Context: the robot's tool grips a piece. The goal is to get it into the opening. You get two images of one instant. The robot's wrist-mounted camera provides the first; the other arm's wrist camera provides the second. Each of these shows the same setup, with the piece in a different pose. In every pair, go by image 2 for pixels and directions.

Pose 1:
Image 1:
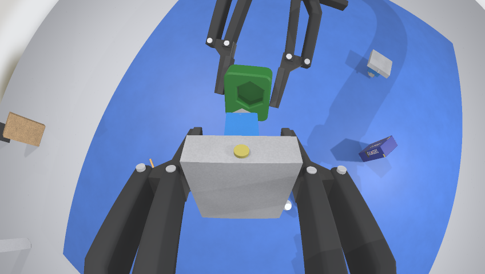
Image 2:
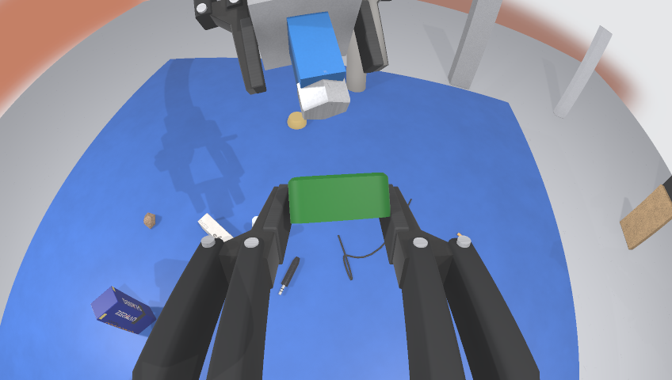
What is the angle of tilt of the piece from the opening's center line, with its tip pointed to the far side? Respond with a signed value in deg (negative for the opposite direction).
0
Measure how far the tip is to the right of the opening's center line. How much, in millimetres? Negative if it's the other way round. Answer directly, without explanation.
+0.6
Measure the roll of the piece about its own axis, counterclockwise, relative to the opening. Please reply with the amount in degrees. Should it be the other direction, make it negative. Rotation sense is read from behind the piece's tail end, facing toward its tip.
0
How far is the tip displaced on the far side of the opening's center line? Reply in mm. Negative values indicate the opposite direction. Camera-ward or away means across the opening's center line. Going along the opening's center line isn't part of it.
+2.0
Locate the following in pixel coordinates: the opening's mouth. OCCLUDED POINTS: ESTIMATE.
[329, 179]

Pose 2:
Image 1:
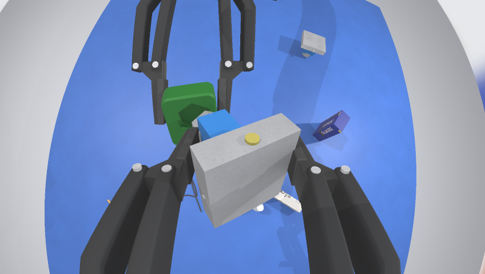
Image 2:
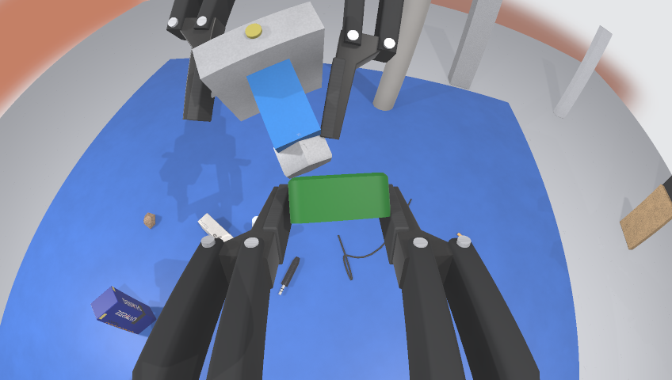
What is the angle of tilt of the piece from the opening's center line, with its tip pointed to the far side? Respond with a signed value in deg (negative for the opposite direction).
+2
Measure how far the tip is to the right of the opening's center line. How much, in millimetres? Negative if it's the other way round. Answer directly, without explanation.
-7.8
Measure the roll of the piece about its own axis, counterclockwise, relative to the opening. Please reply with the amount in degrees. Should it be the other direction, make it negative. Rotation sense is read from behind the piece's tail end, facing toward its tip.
-3
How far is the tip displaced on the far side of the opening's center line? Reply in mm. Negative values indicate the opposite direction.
+1.4
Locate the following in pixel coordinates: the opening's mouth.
[329, 179]

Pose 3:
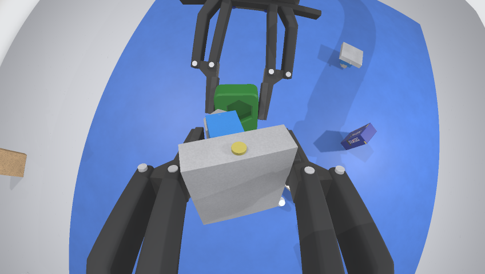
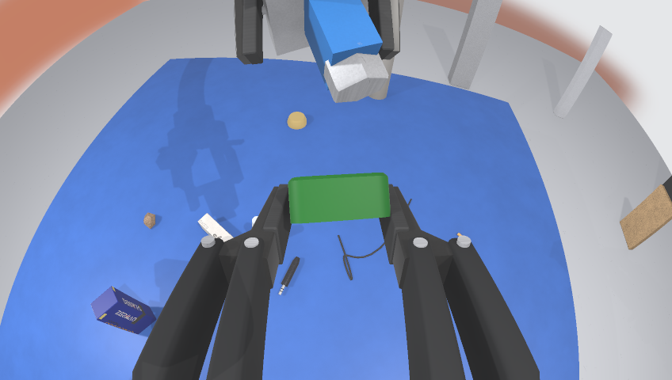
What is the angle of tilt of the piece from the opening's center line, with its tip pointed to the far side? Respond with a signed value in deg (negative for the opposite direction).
+2
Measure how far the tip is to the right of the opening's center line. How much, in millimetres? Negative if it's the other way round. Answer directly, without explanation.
+15.2
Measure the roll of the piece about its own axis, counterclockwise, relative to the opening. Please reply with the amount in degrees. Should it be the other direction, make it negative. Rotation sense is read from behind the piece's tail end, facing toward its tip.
-1
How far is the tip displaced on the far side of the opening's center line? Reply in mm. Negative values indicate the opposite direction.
-14.7
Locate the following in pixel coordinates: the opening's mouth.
[329, 179]

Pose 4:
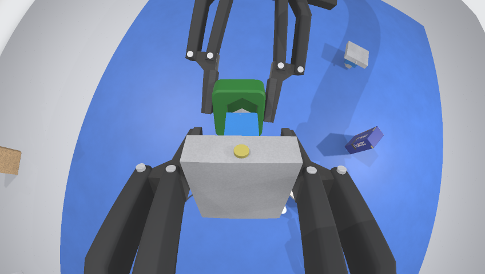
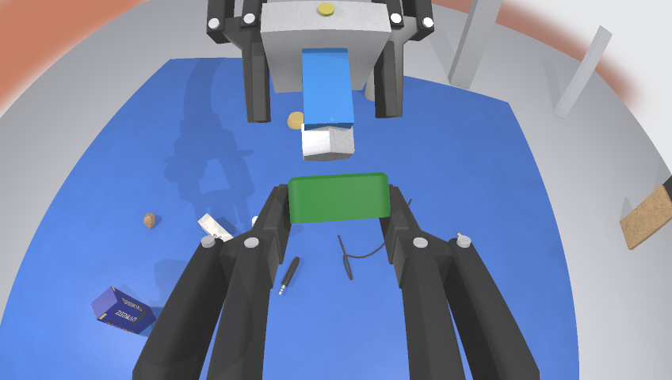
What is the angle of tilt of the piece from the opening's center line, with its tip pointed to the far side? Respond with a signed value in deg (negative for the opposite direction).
0
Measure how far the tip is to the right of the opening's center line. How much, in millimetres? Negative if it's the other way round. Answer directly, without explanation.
0.0
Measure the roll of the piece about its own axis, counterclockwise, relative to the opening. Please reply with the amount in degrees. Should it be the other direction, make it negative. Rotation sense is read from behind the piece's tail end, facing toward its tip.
0
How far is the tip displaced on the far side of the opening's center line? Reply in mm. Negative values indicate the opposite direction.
0.0
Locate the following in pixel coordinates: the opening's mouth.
[329, 179]

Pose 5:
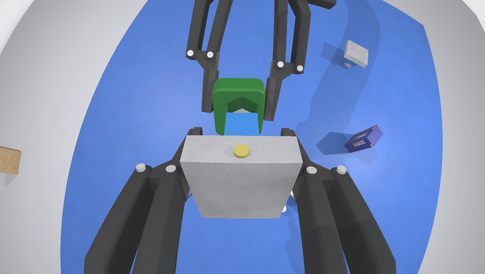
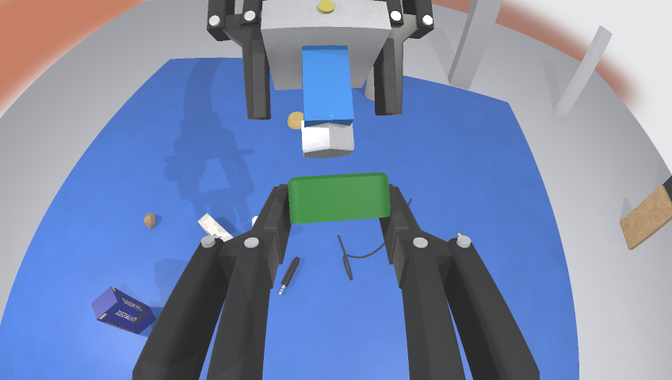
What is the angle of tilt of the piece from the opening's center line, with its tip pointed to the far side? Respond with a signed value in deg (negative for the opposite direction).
0
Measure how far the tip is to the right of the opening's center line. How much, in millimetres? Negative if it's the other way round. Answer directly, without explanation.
0.0
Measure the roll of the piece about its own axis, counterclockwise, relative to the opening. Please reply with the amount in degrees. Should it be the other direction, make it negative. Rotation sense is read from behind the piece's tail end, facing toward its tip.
0
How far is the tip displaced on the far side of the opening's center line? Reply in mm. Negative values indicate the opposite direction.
+0.1
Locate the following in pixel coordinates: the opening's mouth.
[329, 179]

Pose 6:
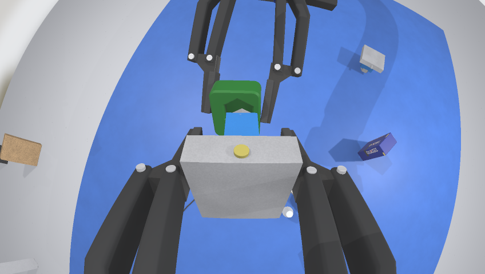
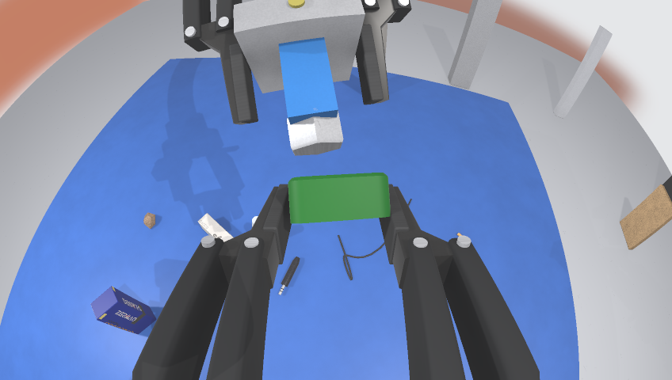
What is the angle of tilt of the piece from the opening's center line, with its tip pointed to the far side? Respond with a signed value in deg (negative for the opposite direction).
-1
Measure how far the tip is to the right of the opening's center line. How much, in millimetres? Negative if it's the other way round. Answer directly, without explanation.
-3.9
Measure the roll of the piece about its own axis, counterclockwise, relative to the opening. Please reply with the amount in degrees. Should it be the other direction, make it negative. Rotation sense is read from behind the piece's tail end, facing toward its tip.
-3
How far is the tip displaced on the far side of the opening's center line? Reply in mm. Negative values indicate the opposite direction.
-2.7
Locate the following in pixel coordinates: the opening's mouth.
[329, 179]
